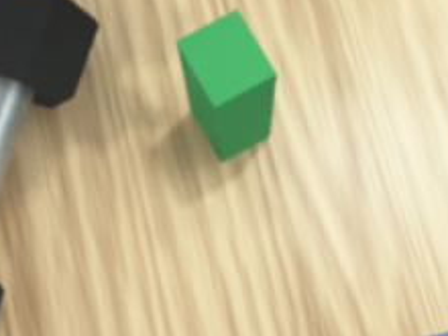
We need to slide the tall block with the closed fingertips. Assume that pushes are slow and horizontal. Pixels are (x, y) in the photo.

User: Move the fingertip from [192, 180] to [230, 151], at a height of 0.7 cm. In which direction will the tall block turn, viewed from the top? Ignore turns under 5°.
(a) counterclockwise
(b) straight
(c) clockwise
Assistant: a
